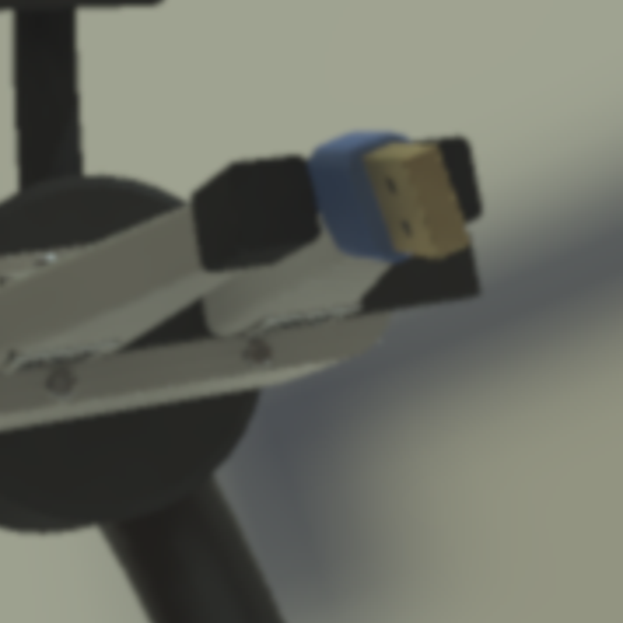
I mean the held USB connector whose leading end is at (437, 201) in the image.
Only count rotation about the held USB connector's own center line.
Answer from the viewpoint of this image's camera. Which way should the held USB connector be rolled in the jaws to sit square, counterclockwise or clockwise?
clockwise

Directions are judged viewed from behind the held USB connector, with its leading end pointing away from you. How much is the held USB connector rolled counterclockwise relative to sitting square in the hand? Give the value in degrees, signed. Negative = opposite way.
-16
